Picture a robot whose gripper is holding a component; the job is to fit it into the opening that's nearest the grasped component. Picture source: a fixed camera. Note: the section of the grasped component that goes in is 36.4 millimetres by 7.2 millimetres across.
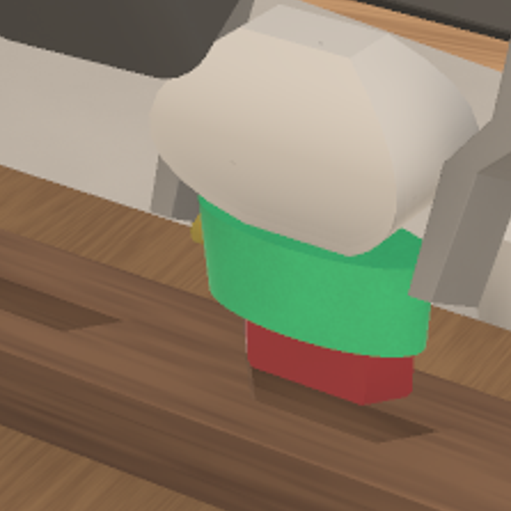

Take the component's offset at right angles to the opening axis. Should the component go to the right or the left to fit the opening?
It should go to the right.

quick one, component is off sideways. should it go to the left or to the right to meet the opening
to the right

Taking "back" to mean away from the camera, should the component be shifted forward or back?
back

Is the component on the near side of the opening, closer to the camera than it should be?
Yes

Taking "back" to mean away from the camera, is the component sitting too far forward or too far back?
too far forward
